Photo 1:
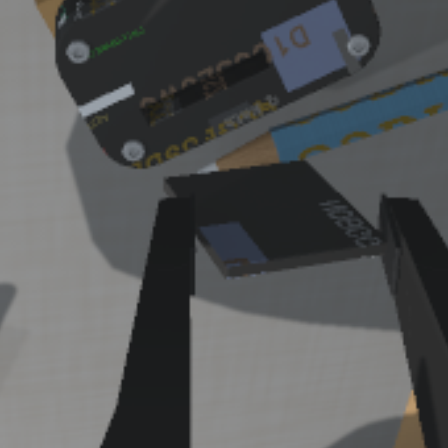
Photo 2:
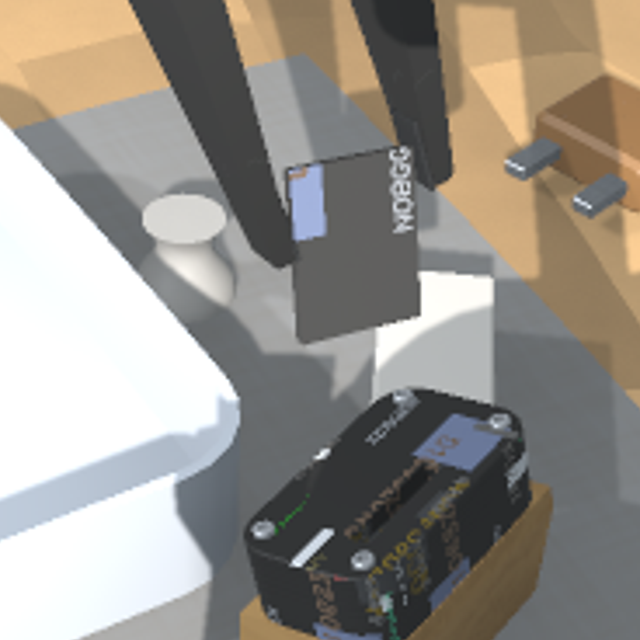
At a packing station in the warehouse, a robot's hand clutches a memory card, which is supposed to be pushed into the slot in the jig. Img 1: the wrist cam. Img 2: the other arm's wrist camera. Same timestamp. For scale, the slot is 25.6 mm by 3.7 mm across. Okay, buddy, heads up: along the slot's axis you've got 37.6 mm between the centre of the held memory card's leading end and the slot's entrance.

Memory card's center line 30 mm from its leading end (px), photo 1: [303, 254]
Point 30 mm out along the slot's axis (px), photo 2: [369, 368]
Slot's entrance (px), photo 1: [206, 88]
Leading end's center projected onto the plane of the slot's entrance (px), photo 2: [394, 497]
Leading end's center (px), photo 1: [234, 174]
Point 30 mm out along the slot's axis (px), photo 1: [226, 158]
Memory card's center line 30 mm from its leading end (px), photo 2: [350, 167]

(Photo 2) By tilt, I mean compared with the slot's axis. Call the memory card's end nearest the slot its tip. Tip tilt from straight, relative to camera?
9° toward the camera.

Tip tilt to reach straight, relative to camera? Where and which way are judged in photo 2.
9° away from the camera.
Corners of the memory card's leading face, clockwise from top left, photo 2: [296, 342], [415, 313], [421, 317], [302, 345]
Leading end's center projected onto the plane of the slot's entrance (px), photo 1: [207, 83]

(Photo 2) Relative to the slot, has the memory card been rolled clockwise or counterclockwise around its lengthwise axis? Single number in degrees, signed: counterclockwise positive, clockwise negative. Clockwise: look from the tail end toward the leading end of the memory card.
-25

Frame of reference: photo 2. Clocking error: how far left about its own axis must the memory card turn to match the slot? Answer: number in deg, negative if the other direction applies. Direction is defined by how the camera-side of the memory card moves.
-25
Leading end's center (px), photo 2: [360, 329]

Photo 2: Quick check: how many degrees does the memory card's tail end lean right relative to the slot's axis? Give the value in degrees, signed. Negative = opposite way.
8

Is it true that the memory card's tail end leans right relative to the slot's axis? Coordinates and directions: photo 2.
Yes
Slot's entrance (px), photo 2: [395, 500]

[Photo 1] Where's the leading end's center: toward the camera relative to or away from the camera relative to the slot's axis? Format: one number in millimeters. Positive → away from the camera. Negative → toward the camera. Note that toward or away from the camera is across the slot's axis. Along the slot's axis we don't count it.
-1

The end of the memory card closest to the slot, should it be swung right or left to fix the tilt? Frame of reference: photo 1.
It should be swung right.

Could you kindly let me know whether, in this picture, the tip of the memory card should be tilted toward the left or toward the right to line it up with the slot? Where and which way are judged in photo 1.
The tip should be tilted toward the right.
